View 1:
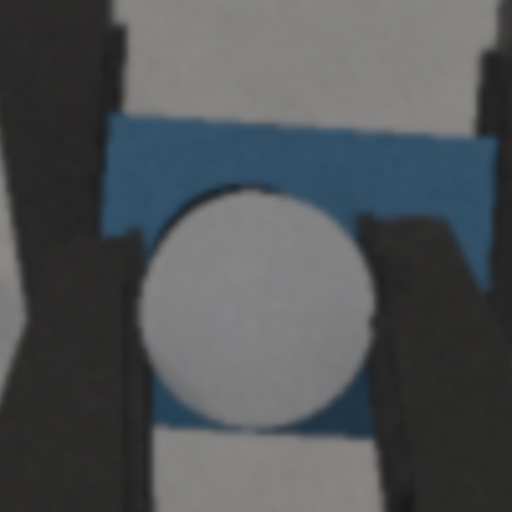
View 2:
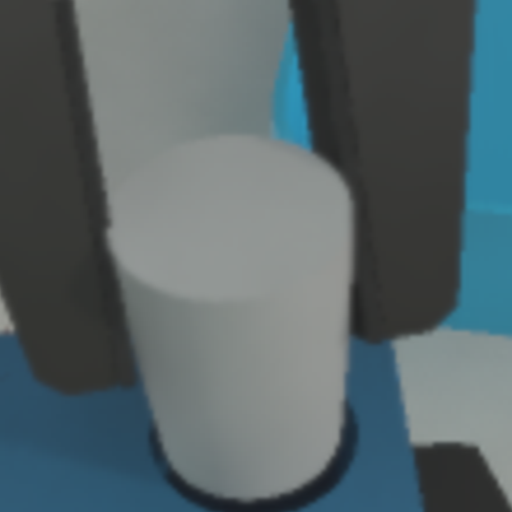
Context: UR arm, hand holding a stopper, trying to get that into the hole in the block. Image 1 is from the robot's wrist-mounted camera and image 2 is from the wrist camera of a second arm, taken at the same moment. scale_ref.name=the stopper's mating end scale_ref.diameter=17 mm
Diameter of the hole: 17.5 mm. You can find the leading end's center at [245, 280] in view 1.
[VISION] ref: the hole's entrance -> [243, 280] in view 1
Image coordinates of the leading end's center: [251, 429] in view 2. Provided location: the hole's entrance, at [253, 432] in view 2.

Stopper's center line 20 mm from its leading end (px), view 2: [233, 256]
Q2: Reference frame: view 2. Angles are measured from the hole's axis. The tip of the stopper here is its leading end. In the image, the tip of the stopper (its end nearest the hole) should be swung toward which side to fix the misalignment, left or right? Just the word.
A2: left
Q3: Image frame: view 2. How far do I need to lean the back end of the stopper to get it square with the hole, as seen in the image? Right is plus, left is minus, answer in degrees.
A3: 2.6°
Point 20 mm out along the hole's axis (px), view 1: [243, 292]
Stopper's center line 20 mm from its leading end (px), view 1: [255, 304]
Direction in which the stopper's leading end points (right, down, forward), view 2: [0.06, 0.69, 0.72]
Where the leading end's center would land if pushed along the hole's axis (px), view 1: [245, 280]
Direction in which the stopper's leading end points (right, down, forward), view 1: [-0.10, 0.03, 0.99]
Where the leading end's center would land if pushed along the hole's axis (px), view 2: [251, 433]
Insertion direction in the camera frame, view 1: [-0.06, 0.07, 1.00]
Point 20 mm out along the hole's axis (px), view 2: [248, 268]
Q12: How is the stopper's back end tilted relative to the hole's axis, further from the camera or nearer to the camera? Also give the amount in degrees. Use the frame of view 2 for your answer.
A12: Further, 2.5°
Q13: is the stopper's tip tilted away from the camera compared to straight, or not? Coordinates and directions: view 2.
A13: no
